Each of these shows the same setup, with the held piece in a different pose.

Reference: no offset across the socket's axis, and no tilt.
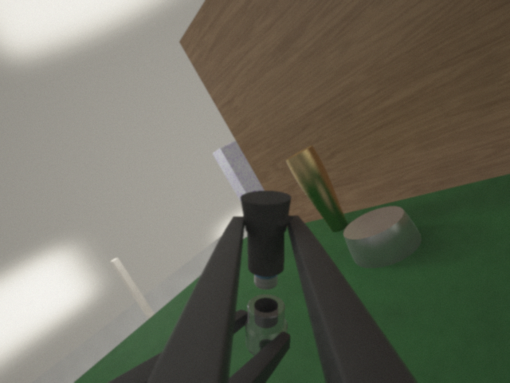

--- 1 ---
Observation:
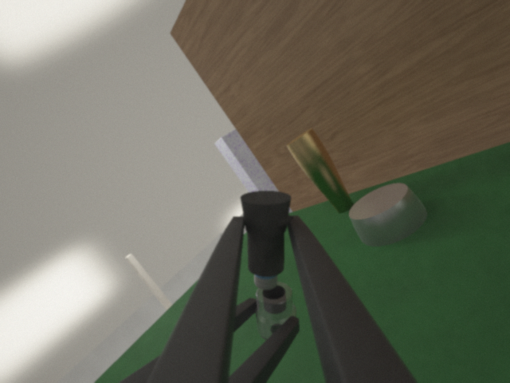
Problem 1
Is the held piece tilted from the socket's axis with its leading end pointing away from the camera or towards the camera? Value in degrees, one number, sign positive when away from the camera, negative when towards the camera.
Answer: -2.7
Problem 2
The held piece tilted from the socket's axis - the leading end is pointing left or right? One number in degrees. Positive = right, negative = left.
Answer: -4.9
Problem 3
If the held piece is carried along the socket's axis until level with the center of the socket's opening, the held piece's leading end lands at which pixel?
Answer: x=267, y=299
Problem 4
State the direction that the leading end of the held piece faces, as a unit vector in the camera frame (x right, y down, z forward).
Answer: [0.01, 0.97, 0.25]
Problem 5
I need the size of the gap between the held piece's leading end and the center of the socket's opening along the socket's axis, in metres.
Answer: 0.0098 m

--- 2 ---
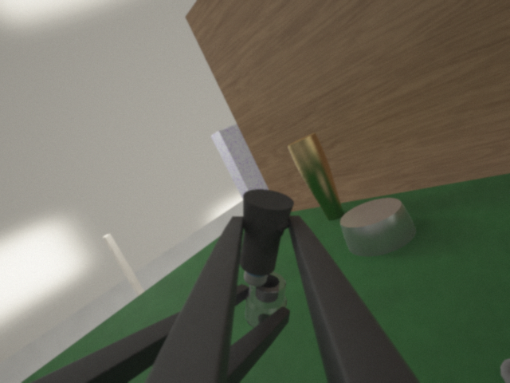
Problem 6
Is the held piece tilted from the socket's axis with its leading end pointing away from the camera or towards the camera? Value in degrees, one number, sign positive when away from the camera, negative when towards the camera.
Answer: 3.1
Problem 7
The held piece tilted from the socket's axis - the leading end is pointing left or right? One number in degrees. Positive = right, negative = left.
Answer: -5.0
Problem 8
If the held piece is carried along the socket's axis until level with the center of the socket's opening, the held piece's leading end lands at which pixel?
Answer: x=254, y=284
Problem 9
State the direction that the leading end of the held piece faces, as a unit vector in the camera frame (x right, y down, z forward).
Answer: [-0.14, 0.93, 0.35]
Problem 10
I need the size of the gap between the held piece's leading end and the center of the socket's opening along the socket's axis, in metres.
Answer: 0.0030 m

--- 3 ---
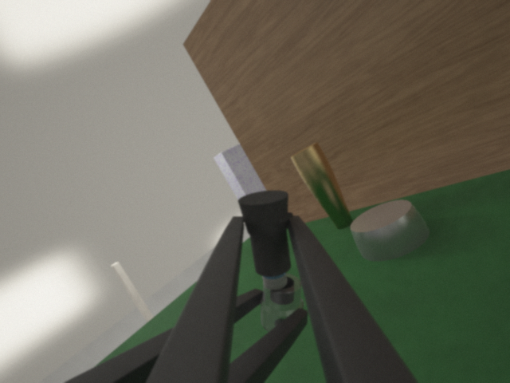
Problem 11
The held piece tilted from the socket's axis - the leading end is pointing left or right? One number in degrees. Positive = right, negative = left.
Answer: 7.5
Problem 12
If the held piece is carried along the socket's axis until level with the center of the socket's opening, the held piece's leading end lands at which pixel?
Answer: x=275, y=284
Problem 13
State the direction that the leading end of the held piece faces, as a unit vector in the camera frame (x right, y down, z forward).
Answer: [0.15, 0.96, 0.23]
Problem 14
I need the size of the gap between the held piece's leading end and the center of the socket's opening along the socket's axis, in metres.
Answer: 0.0009 m

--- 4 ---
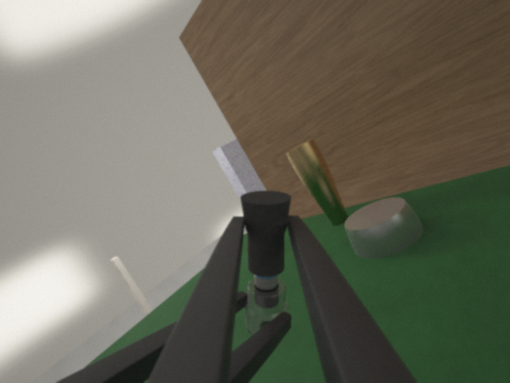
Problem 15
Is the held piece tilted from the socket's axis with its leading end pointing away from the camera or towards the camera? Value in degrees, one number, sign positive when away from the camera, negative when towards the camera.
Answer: -0.1
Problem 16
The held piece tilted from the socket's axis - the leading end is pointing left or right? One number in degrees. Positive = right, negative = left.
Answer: 0.1
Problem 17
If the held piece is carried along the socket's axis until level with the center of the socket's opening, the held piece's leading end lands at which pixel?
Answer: x=266, y=285
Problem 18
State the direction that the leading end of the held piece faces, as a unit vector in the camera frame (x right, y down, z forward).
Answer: [0.02, 0.97, 0.25]
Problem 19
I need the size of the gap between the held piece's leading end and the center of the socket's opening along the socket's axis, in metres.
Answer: 0.0011 m

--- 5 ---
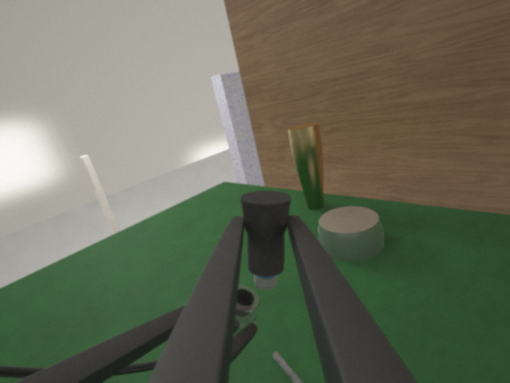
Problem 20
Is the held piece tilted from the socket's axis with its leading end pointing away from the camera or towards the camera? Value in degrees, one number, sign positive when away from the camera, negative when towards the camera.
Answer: -7.8
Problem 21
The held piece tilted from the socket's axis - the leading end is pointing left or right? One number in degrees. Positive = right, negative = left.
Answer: 20.0
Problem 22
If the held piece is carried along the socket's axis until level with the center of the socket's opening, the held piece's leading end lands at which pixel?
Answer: x=251, y=317
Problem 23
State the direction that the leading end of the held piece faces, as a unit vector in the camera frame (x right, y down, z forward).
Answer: [0.01, 0.97, 0.25]
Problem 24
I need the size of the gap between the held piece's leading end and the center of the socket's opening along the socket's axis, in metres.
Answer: 0.0262 m

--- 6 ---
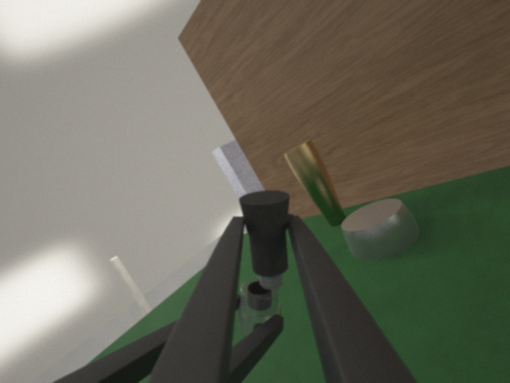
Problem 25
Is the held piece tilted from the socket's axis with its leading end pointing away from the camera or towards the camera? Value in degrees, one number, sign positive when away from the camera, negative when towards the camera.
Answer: 0.3
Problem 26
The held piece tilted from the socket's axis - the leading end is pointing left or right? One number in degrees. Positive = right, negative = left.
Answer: 4.5
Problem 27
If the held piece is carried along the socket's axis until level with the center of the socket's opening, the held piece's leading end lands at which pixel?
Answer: x=271, y=287
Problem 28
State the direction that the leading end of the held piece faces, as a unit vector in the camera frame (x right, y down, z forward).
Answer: [0.09, 0.96, 0.26]
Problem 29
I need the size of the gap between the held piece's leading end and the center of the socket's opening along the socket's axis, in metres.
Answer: 0.0028 m

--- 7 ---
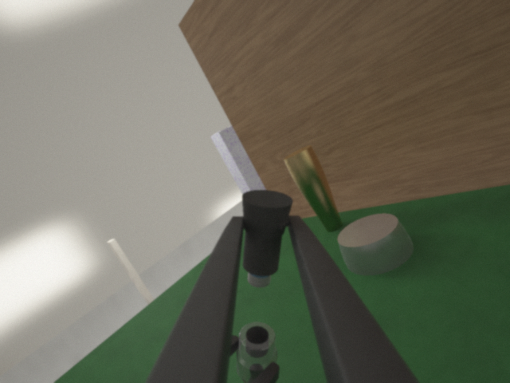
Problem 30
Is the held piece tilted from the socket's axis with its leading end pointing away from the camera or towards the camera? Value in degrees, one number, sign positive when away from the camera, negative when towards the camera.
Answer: 0.2
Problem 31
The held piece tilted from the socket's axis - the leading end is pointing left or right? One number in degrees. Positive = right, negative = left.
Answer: -3.7
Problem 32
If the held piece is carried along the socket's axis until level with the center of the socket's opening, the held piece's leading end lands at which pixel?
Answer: x=257, y=328
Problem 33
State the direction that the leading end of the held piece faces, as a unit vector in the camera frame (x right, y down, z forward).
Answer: [-0.08, 0.94, 0.32]
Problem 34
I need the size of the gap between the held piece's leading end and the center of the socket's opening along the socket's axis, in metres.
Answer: 0.0302 m
